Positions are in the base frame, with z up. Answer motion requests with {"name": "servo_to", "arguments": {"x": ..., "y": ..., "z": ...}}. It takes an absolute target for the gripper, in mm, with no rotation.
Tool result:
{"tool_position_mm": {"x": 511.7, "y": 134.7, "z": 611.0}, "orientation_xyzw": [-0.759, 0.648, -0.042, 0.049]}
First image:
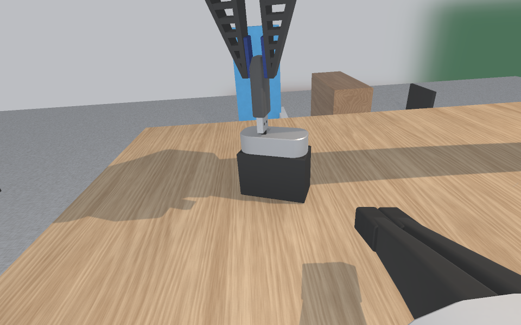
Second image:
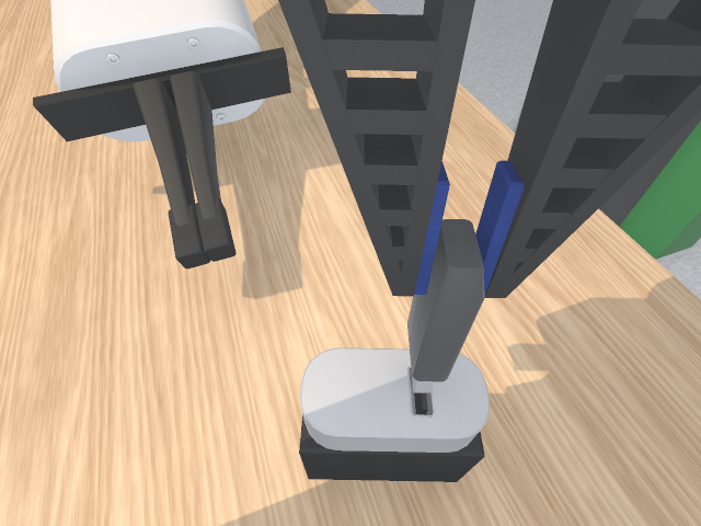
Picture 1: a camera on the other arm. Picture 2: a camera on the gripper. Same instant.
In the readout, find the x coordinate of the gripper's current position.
511.7 mm
